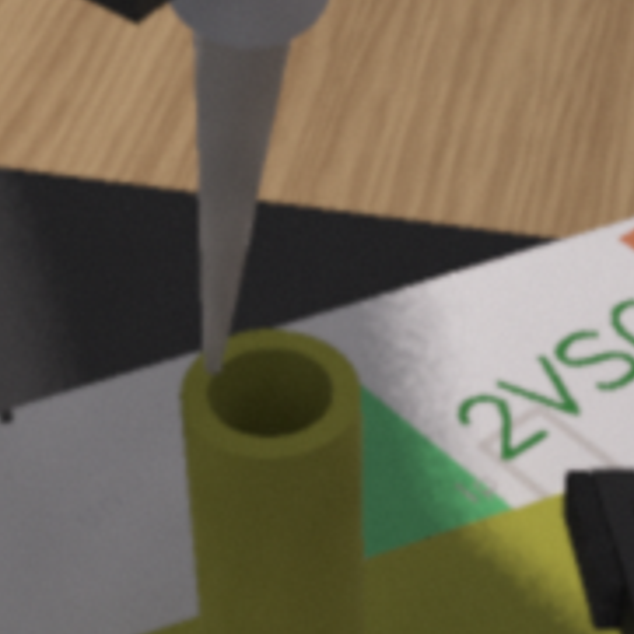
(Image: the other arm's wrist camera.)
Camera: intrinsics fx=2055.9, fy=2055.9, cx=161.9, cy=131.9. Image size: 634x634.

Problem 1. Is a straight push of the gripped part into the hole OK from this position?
No. Swing the gripped part's tail end 5° to the left and 18° further from the camera, pivoting on its lower end. Move the gripped part 4.0 mm to the right and 1.6 mm nearer to the camera. Then slide it straight in.
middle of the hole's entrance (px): (270, 391)
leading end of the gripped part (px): (212, 366)
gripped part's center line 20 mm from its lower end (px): (226, 218)
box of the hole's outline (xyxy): [206, 347, 333, 437]
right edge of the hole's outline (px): (333, 387)
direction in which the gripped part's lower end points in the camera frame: [-0.02, 0.57, 0.82]
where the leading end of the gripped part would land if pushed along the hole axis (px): (213, 379)
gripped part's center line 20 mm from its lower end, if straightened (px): (196, 147)
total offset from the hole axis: 4.3 mm
